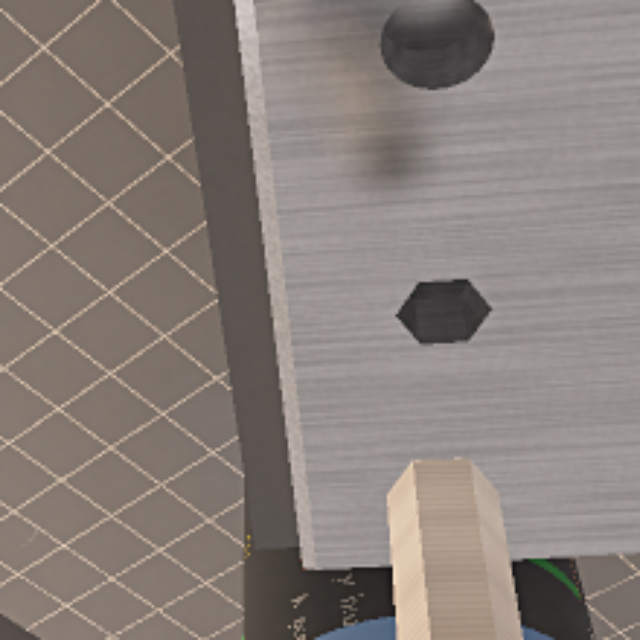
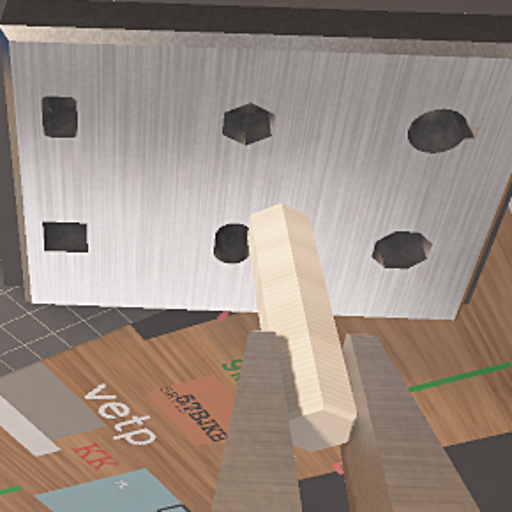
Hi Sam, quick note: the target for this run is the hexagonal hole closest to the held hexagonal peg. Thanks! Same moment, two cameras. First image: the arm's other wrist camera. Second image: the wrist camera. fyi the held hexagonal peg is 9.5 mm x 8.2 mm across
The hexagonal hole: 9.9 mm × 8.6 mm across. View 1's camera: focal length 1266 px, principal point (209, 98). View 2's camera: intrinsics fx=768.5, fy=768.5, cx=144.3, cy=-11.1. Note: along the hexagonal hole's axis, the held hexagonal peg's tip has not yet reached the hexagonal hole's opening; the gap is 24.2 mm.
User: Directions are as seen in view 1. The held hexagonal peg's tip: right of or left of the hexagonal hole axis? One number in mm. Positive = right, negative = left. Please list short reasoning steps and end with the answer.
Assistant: Tip at (441, 488), hexagonal hole at (443, 312)
Gap along the axis ≈ 24.2 mm
Pushed straight in, it lands at (412, 301)
Its miss has a component of 29.5 px left
Scale that way ≈ 9.8 px/mm
Offset = 29.5 / 9.8 = 3.0 mm
Answer: -3.0
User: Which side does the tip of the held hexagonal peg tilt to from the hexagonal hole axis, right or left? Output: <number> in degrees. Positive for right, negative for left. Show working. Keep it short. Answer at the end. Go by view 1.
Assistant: Tip at (441, 488)
10 mm back along its center line: (453, 585)
If it were straight, that would be at (457, 587)
The difference has a component of 3.4 px left
At about 12.62 px/mm, that's 3.4 / 12.62 = 0.3 mm
Its back end leans asin(0.3 / 10) = 2° that way, so its tip points right
Answer: 2
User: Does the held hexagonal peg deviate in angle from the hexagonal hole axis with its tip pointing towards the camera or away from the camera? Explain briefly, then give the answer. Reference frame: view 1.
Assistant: Tip at (441, 488)
10 mm back along its center line: (453, 585)
If it were straight, that would be at (457, 587)
The difference has a component of 2.7 px towards the camera
At about 7.99 px/mm, that's 2.7 / 7.99 = 0.3 mm
Its back end leans asin(0.3 / 10) = 2° that way, so its tip points away from the camera
Answer: Away
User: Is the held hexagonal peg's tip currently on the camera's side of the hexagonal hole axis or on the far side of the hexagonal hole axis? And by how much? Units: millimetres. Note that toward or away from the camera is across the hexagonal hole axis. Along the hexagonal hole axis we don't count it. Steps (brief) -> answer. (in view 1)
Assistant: View 1: tip at (441, 488), hexagonal hole at (443, 312)
View 2: tip at (277, 224), hexagonal hole at (248, 124)
Let g be the gap along the axis, d the offset away from view 1's camera, and s the offset to the right in view 1
s ≈ -3.0 mm
In view 1 it looks 14.8 mm out along the axis: 0.68 g + 0.74 d + 0.01 s = 14.8
In view 2 it looks 2.3 mm across the axis (right is positive): -1.0 d - 0.08 s = 2.3
Solving: g = 24.1 mm, d = -2.1 mm
Answer: 2.1 mm to the camera's side
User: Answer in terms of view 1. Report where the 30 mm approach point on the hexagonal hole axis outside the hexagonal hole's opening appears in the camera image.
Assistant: (489, 556)
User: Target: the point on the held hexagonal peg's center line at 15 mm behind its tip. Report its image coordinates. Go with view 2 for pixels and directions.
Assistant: (295, 316)
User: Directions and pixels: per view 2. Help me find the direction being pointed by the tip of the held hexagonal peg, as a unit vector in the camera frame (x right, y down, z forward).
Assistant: [0.00, -0.51, 0.86]
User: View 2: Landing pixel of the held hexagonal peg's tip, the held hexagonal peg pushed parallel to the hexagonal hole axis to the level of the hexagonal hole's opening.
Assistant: (260, 110)
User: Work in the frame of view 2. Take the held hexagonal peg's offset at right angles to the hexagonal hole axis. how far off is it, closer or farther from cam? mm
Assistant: closer, 2.8 mm
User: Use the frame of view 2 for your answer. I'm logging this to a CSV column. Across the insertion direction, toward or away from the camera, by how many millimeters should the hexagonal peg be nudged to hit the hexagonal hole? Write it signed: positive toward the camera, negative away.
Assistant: -2.8
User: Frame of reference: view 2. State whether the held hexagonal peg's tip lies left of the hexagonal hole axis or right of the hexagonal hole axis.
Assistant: Right
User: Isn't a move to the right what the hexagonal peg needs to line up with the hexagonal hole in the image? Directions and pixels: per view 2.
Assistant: No
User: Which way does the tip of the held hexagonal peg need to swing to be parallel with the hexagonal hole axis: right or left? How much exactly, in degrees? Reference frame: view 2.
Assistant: 2 degrees right
